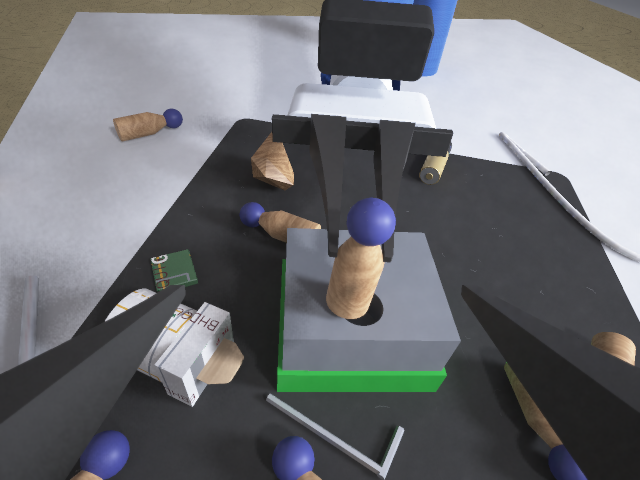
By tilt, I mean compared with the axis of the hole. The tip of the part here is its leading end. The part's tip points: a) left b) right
a
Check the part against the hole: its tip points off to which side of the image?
Left
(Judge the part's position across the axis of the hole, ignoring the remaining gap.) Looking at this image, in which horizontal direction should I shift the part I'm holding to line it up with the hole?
To the right.
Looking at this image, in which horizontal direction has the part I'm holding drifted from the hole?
To the left.
